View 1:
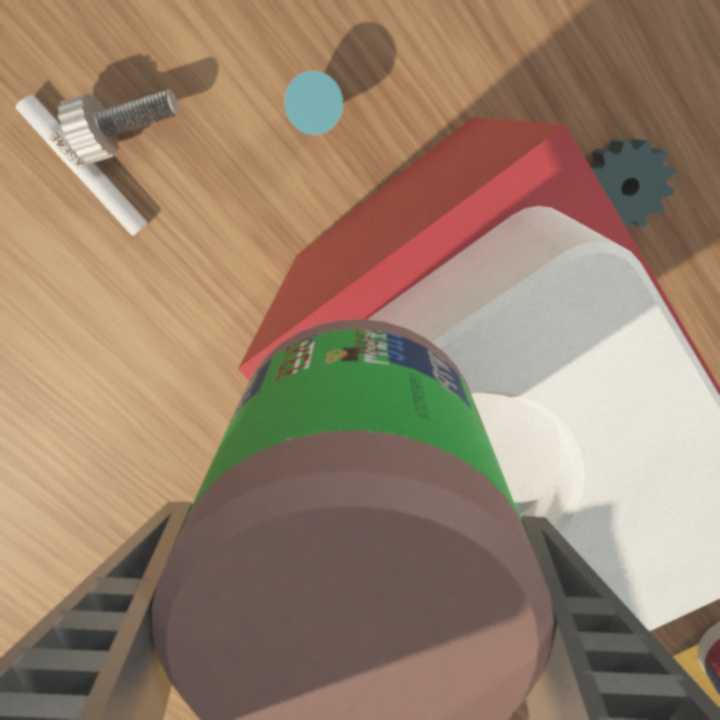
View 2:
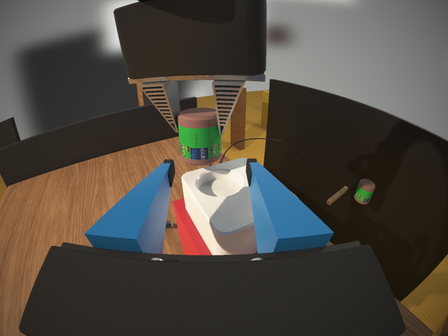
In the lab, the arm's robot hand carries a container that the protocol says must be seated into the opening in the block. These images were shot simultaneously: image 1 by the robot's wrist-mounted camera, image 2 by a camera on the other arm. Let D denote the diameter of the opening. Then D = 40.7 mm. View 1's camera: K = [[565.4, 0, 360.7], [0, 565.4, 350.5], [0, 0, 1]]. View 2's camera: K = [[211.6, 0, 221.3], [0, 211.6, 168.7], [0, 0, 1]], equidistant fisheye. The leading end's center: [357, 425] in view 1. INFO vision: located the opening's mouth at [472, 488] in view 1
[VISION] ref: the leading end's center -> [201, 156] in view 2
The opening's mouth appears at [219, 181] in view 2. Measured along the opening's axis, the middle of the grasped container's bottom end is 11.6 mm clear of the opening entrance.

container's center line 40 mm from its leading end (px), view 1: [352, 625]
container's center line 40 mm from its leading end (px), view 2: [199, 116]
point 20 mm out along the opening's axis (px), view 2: [219, 161]
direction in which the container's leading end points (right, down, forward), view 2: [0.00, 0.87, 0.50]
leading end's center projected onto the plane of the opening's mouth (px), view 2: [201, 167]
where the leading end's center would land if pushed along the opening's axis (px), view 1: [359, 392]
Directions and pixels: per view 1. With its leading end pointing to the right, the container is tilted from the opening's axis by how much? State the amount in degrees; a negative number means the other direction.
-1
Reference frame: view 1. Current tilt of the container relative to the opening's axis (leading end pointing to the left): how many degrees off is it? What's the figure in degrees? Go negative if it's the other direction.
1
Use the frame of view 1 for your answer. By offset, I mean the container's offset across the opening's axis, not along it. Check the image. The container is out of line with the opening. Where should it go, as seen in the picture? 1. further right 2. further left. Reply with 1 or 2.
1
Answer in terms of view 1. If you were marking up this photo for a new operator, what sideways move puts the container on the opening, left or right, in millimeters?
Right, 19 mm
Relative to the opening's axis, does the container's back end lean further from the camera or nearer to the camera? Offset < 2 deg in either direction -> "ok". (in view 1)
ok
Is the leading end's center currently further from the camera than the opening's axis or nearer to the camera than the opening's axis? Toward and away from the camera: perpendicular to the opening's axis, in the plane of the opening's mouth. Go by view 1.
nearer
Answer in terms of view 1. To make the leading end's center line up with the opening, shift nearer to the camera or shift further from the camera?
further
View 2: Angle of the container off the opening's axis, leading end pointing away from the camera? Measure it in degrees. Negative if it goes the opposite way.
-1
